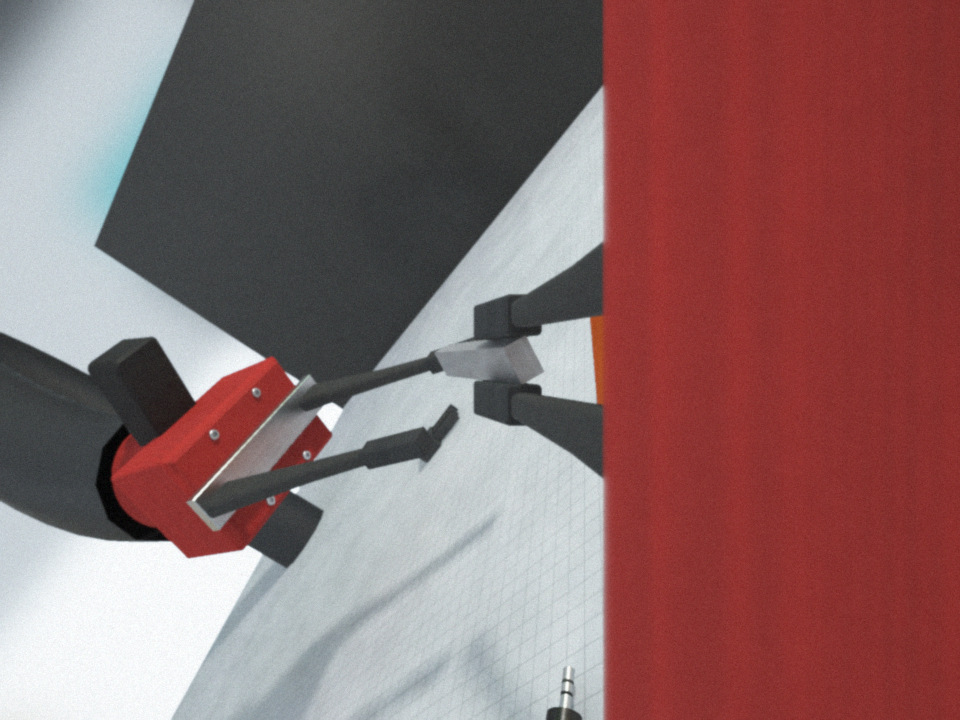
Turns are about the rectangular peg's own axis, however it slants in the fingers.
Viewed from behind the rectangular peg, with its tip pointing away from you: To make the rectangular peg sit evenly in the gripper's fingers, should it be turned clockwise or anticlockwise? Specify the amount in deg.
29° clockwise
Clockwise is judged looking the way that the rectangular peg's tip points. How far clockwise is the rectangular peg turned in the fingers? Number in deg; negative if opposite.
-29
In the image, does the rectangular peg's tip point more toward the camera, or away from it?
Away
